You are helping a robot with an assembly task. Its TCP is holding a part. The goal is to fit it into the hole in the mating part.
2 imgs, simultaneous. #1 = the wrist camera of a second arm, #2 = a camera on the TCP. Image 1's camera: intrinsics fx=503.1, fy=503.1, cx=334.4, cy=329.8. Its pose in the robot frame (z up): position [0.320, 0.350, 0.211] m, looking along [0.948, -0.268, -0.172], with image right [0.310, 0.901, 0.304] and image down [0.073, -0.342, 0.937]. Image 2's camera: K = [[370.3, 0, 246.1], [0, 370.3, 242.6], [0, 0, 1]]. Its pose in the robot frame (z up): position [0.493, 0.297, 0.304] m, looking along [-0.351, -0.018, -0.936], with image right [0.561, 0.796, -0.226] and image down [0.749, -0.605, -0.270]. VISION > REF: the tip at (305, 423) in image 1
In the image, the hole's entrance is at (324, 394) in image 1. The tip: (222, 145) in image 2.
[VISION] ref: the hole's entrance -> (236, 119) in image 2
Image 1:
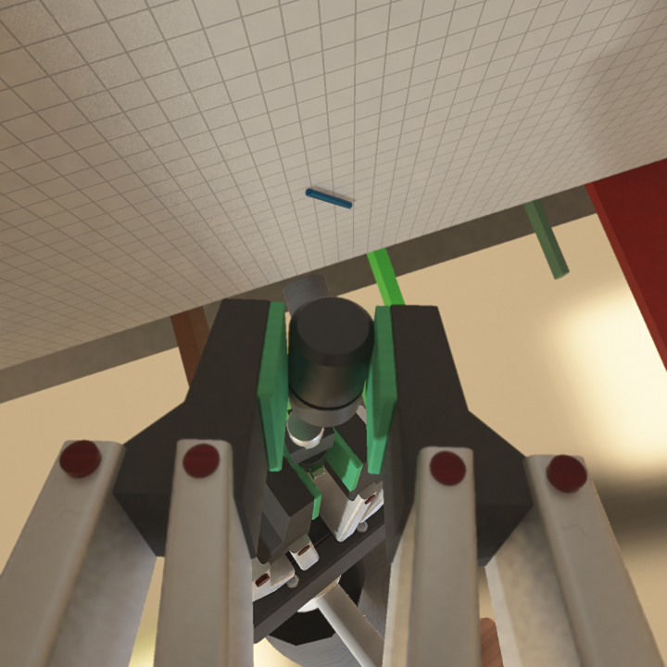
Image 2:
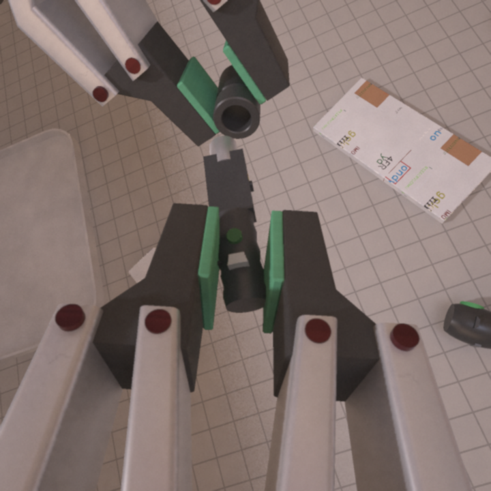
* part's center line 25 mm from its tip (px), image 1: (307, 442)
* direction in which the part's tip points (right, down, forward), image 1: [0.03, -0.37, -0.93]
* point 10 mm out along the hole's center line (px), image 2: (234, 138)
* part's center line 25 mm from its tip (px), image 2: (233, 213)
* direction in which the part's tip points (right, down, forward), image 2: [-0.14, -0.87, 0.48]
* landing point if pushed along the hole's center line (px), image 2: (225, 123)
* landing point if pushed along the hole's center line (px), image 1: (307, 397)

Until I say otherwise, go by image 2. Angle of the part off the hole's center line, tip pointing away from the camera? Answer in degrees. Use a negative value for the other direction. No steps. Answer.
-9

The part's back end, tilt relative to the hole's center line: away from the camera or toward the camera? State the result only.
away

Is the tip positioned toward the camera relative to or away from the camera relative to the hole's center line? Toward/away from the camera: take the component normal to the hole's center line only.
away

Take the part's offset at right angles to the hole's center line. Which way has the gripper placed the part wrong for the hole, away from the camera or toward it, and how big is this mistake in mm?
Away from the camera, 2 mm.

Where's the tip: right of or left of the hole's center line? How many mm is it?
3 mm left

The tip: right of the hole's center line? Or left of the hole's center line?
left

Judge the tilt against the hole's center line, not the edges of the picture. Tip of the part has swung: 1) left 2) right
1

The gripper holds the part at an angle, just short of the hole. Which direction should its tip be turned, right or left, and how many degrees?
Right, 12 degrees
